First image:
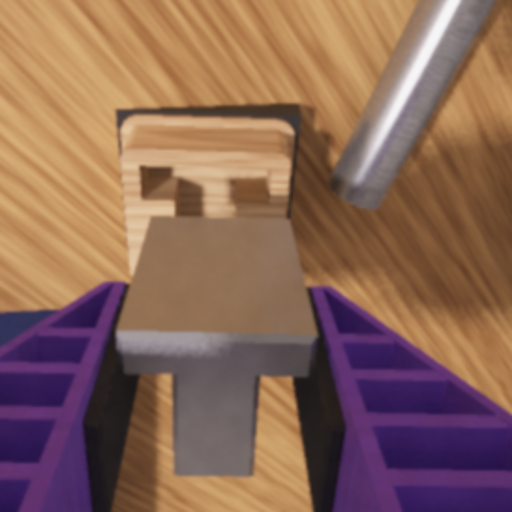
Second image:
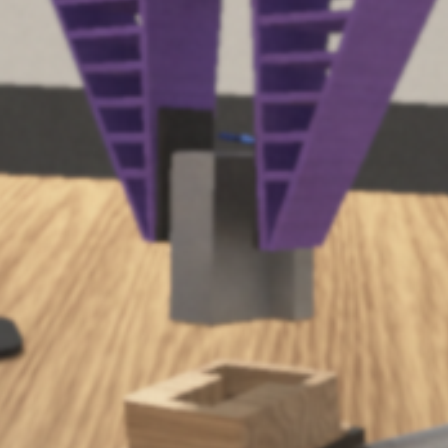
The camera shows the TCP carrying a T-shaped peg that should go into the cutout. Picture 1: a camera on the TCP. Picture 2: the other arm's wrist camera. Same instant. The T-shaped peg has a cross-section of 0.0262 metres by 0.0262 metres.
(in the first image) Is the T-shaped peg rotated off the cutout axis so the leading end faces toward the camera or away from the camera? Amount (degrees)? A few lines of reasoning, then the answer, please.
Leading end at (218, 274)
30 mm back along its center line: (216, 379)
If it were straight, that would be at (213, 400)
The difference has a component of 19.5 px toward the camera
At about 4.34 px/mm, that's 19.5 / 4.34 = 4.5 mm
Its rear end leans asin(4.5 / 30) = 9° that way, so its leading end points away from the camera
=> 9° away
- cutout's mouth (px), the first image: (205, 222)
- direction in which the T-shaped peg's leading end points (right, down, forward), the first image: [-0.01, -0.41, 0.91]
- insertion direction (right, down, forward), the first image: [0.01, -0.54, 0.84]
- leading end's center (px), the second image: (230, 320)
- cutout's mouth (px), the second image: (230, 385)
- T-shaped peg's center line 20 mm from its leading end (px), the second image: (231, 228)
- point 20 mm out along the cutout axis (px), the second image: (222, 296)
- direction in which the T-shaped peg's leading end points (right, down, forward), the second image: [-0.01, 1.00, -0.09]
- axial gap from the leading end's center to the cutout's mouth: 15.5 mm
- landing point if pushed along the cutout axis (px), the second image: (236, 389)
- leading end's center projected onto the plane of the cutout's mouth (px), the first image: (220, 230)
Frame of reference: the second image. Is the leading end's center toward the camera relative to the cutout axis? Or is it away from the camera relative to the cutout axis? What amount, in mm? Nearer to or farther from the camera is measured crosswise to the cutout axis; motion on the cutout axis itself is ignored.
3.9 mm toward
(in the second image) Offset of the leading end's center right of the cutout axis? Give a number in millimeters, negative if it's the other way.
+1.2
